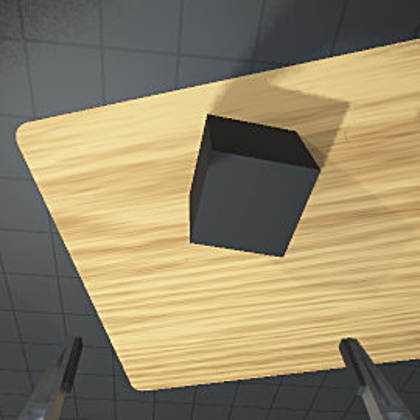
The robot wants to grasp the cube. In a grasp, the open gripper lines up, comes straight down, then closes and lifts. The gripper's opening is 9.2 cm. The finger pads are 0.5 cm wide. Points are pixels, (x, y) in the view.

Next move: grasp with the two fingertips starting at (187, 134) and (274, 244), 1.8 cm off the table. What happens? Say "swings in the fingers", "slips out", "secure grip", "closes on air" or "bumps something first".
slips out
